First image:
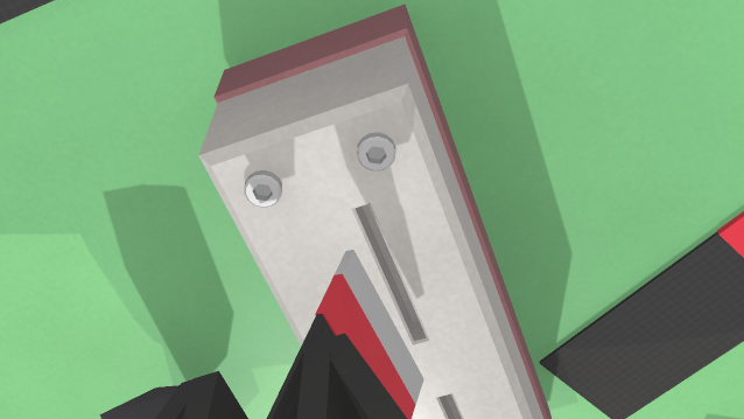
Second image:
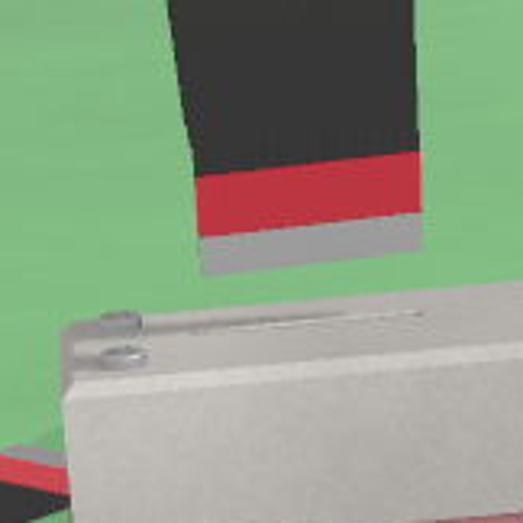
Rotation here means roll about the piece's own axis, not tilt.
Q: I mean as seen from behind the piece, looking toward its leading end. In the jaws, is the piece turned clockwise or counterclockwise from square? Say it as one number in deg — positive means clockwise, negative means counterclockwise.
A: -3.8
